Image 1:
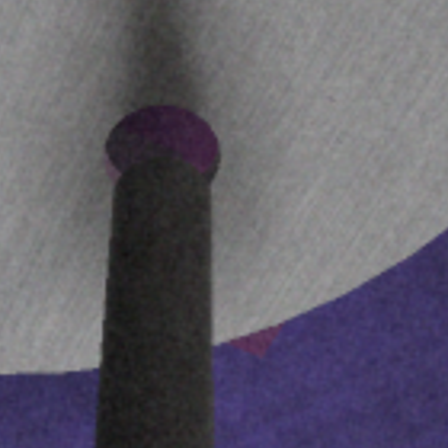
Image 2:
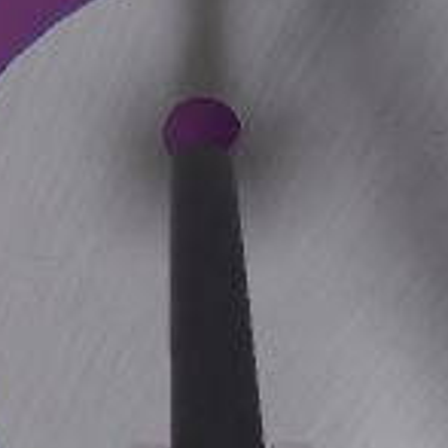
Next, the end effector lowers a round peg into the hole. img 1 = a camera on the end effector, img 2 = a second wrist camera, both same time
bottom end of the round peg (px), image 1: (162, 197)
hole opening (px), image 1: (161, 156)
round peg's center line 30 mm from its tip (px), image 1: (155, 398)
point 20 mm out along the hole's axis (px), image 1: (162, 257)
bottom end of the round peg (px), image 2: (202, 174)
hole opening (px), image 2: (202, 134)
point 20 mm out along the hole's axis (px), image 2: (202, 206)
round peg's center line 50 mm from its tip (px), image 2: (213, 382)
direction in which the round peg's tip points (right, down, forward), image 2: [-0.05, -0.65, 0.75]
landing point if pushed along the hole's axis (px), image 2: (202, 140)
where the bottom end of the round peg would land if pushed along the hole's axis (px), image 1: (162, 149)
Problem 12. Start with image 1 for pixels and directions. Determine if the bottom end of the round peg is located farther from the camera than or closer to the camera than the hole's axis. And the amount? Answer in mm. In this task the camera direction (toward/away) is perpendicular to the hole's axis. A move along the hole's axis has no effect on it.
closer, 1 mm
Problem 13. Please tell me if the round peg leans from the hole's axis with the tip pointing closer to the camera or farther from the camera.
closer
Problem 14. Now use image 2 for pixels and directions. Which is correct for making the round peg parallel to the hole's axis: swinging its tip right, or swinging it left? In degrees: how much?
right, 1 degree
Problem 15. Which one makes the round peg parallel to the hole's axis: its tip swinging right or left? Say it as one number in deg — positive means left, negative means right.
-1
